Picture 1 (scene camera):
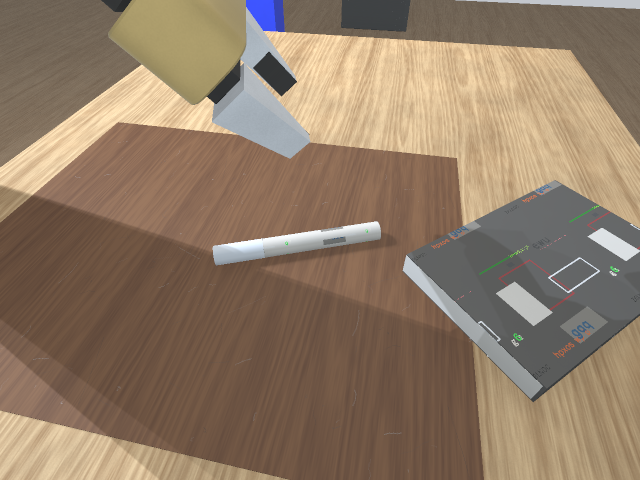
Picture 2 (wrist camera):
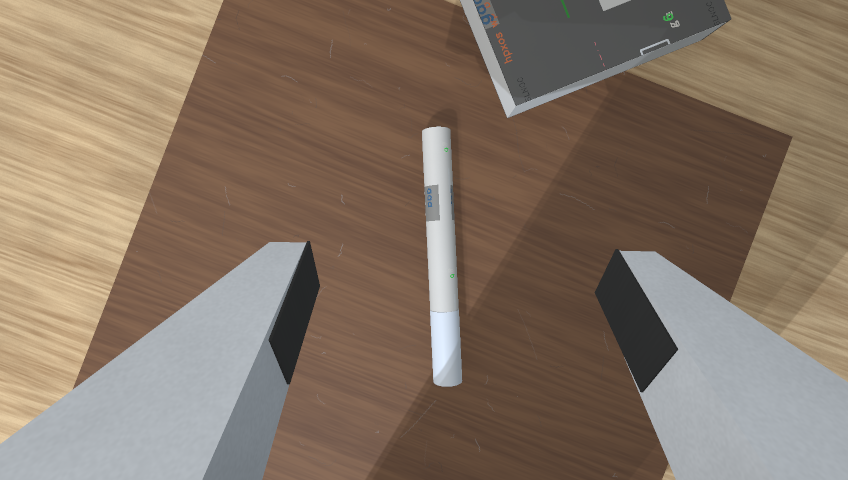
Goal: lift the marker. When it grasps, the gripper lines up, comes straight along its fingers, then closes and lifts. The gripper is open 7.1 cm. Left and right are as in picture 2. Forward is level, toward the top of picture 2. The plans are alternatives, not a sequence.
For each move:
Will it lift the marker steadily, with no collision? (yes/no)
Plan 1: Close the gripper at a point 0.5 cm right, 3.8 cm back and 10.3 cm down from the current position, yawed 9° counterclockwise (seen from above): no
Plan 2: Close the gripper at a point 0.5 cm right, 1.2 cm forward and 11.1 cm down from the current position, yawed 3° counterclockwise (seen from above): yes
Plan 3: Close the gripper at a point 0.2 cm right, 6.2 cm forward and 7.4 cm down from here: no
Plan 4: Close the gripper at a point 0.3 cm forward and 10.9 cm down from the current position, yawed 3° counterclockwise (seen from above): yes
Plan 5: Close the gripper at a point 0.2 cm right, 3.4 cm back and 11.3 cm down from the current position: yes
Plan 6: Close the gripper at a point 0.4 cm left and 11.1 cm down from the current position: yes
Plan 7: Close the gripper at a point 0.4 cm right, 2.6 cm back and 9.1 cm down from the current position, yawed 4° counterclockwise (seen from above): no
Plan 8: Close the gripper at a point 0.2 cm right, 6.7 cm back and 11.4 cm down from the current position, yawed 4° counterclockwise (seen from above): yes
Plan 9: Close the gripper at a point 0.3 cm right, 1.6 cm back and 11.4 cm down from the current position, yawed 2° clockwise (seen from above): yes
